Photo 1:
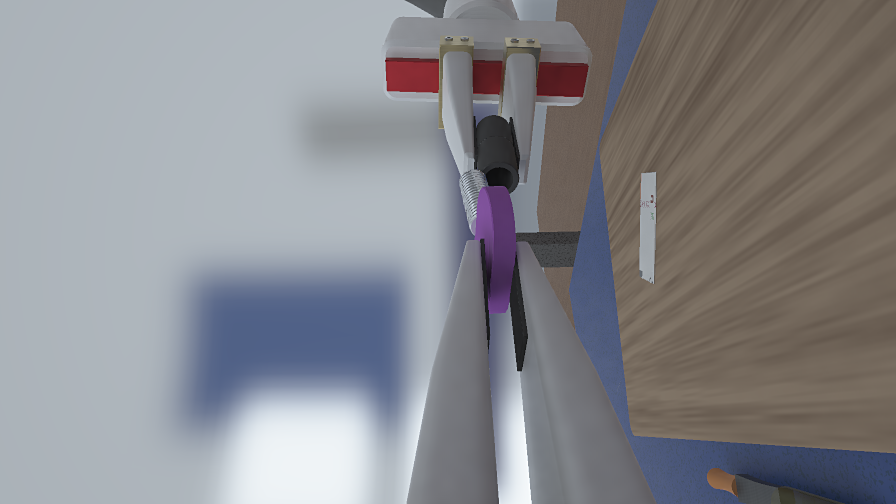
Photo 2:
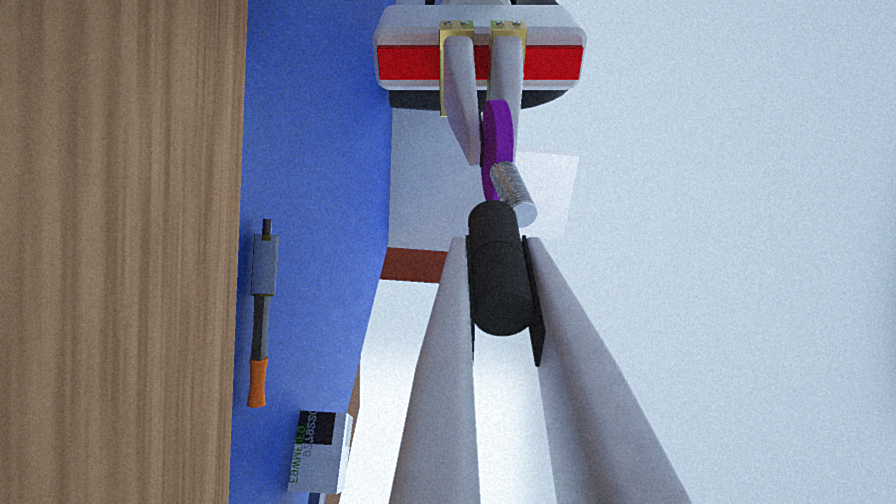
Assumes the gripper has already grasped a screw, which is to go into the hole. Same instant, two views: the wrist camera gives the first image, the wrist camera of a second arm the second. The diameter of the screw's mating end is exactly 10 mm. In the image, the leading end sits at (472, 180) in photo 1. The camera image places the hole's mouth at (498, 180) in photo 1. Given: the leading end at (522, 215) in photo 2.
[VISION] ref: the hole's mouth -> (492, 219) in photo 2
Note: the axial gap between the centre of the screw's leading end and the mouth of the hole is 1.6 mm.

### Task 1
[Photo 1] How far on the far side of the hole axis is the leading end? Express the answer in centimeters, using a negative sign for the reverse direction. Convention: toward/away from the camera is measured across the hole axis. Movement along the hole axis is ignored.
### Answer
-0.16

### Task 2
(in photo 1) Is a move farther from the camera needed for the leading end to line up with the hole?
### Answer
yes

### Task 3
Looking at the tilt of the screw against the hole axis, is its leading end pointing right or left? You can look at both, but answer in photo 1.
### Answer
left

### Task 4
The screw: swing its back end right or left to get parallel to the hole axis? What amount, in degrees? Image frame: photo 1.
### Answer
left, 7 degrees

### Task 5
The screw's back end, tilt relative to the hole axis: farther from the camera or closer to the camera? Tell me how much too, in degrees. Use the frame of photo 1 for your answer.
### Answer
farther, 1 degree
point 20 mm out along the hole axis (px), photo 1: (502, 210)
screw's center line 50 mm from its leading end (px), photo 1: (497, 270)
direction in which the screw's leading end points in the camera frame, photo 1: [-0.10, -0.61, 0.78]
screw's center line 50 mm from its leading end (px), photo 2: (491, 143)
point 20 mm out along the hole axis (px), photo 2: (488, 186)
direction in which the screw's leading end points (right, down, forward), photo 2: [0.13, 0.61, -0.78]
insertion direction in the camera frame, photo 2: [0.00, 0.62, -0.79]
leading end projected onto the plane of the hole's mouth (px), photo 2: (523, 218)
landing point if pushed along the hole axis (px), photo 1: (472, 178)

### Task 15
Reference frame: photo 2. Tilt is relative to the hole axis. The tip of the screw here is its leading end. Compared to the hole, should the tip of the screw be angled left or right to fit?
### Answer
Left.

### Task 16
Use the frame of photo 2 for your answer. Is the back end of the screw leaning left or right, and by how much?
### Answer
Left, 7°

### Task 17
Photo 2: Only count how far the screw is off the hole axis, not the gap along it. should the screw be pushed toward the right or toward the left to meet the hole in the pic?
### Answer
toward the left
